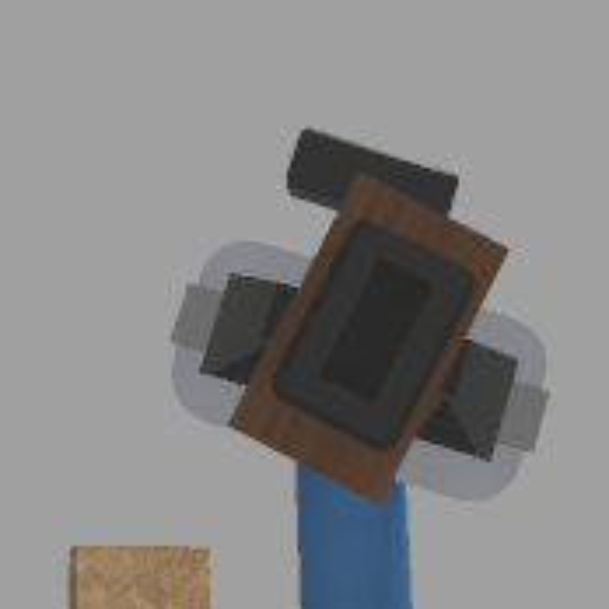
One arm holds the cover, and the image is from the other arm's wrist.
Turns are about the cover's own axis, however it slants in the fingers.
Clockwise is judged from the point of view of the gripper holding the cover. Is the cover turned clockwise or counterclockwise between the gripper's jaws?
Counterclockwise
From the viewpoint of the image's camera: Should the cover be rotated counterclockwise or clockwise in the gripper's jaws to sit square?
Counterclockwise
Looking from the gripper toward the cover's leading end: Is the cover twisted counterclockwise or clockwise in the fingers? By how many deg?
10° counterclockwise
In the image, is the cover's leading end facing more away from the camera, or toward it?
Toward
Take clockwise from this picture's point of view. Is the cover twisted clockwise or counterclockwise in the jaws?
Clockwise
